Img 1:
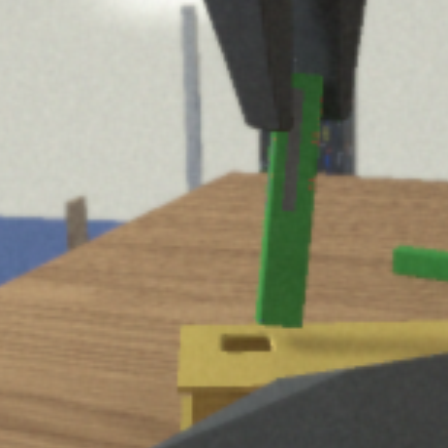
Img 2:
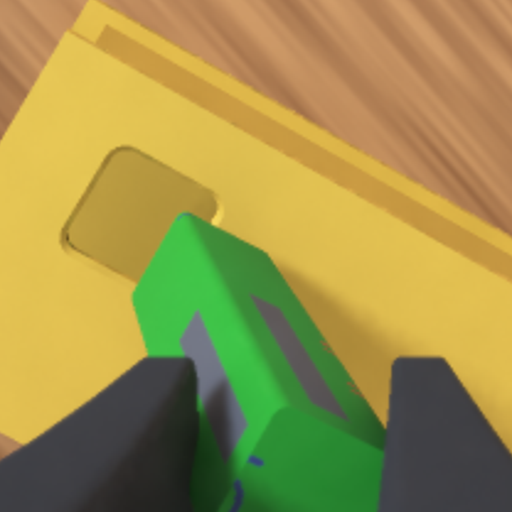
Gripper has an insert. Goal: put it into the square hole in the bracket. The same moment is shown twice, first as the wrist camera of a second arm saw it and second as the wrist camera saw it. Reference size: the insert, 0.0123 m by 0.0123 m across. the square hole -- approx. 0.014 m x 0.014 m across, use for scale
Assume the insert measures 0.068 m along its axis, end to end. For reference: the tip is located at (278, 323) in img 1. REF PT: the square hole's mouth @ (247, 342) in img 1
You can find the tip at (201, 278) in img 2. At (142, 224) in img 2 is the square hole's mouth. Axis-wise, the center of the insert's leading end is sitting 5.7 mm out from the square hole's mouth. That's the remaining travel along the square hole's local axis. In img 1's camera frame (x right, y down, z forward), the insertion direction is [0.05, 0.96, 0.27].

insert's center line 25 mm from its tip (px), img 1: (286, 233)
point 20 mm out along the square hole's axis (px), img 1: (247, 273)
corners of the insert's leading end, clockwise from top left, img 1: (254, 317), (296, 321), (302, 328), (258, 325)
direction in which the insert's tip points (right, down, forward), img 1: [-0.07, 0.99, 0.13]
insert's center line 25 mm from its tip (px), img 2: (230, 340)
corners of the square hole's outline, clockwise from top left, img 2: (119, 145), (224, 203), (164, 300), (59, 244)
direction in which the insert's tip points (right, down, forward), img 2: [-0.26, -0.12, 0.96]
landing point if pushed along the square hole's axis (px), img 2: (203, 262)
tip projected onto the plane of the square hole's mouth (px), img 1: (277, 342)
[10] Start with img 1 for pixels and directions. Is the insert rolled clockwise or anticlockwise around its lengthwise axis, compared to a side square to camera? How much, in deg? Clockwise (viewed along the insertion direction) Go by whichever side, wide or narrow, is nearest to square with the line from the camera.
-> Unclear from this view: probably between 3.0 degrees anticlockwise and 34.0 degrees anticlockwise. I'd look again from closer, or from another side.
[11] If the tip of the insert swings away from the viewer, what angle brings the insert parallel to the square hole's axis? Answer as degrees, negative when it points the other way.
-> +9.4
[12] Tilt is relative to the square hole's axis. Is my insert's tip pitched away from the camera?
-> No.
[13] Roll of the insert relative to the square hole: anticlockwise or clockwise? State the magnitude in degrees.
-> 0.4 degrees anticlockwise
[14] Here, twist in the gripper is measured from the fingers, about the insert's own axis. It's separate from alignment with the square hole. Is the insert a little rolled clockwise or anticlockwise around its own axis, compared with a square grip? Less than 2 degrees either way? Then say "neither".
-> clockwise
